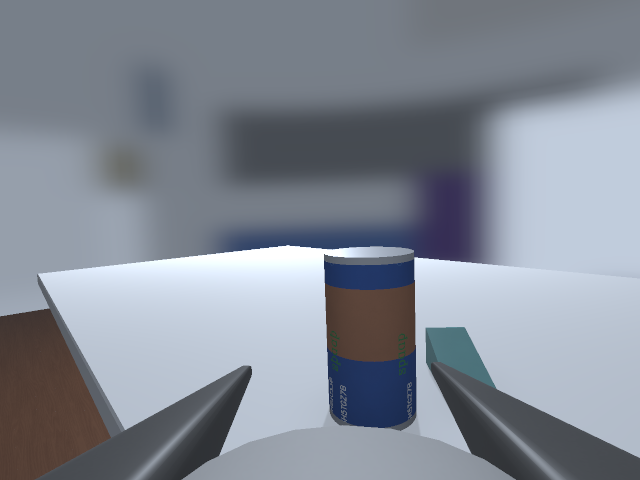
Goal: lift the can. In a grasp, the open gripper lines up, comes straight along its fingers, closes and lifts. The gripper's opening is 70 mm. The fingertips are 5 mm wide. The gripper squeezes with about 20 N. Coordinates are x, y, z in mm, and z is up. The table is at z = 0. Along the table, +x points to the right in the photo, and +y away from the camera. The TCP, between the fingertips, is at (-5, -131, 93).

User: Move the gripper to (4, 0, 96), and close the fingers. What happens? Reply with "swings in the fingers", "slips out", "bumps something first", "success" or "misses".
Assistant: bumps something first

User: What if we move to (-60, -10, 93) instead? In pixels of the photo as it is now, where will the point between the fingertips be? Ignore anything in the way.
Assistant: (253, 298)
